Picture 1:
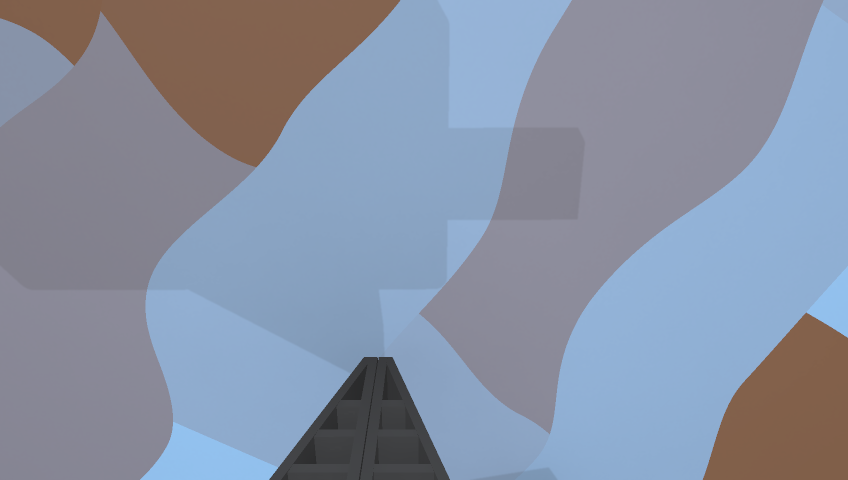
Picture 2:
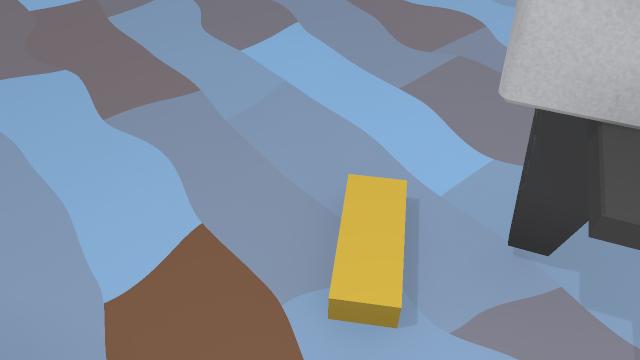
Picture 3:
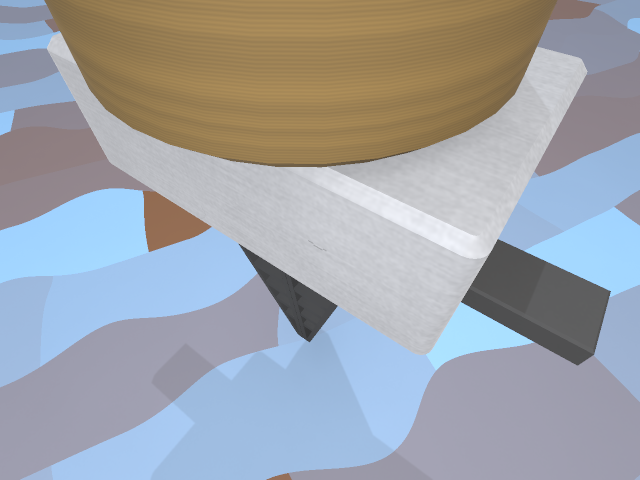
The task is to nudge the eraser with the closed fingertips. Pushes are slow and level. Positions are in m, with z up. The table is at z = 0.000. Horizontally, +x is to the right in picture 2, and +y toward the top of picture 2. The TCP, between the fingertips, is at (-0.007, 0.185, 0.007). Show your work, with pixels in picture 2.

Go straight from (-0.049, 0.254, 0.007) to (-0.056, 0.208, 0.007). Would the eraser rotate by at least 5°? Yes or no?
Center of mass: (370, 244)
Path: (384, 115) to (376, 191)
The line of the push goes through the center of mass.
That leaves almost no lever to turn it.
Answer: No
